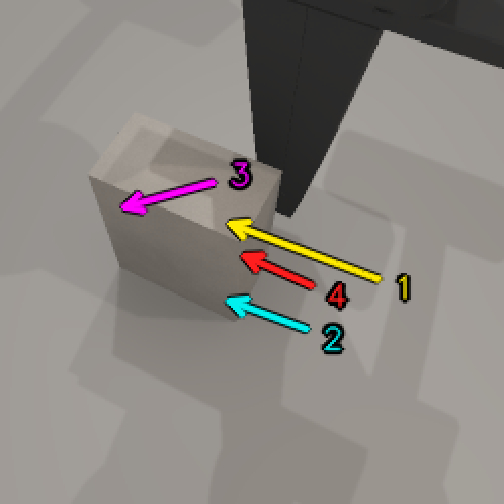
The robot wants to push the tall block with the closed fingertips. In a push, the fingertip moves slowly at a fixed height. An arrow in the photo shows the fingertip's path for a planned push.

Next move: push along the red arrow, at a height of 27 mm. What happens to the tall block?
It slides along with almost no turn.
